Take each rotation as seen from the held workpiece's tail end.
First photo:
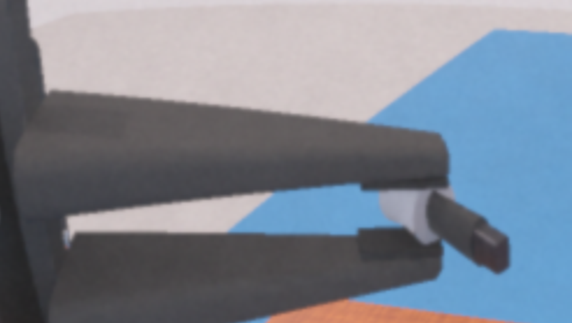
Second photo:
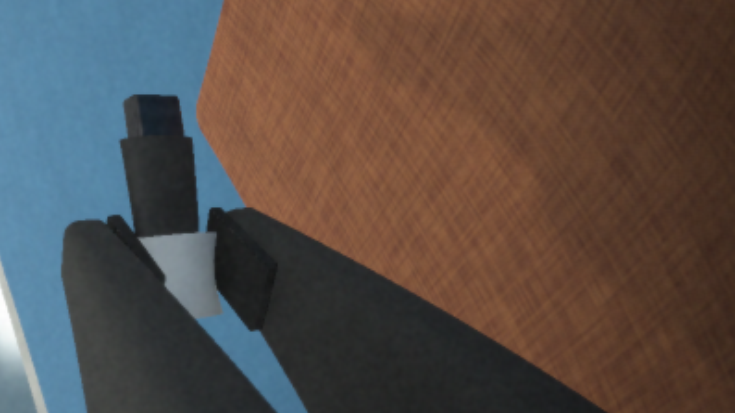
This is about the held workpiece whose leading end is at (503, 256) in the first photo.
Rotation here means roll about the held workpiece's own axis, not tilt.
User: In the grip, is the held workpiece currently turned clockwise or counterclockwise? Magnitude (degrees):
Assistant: 11° clockwise
